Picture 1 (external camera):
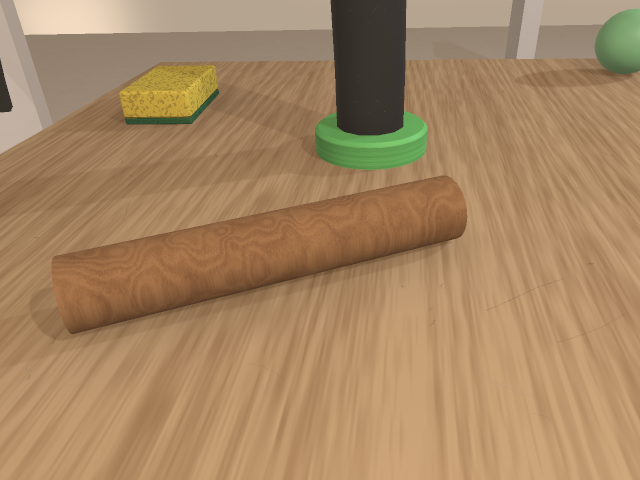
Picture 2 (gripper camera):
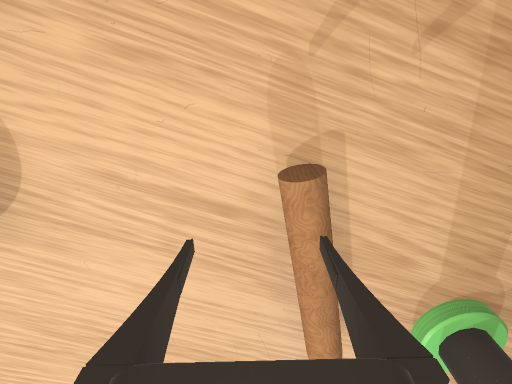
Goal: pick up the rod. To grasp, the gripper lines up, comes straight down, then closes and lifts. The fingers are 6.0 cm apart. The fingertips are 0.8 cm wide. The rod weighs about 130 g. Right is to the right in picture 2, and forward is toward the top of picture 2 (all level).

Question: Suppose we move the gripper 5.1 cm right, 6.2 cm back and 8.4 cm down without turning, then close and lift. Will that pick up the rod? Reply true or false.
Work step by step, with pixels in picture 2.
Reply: Open fingertips: (279, 248) and (350, 246)
Their height above the table: 2.1 cm
Way in: clear.
The fingers overlap it by 1.6 cm from their tips.
Width at the pads: 3.6 cm
Once gripped, the pads press on it about 15° from head-on.
Weight: about 130 g
Center of mass: (314, 276), 3.4 cm horizontally from the middle of where it's gripped
The pads can hold that.
Answer: true
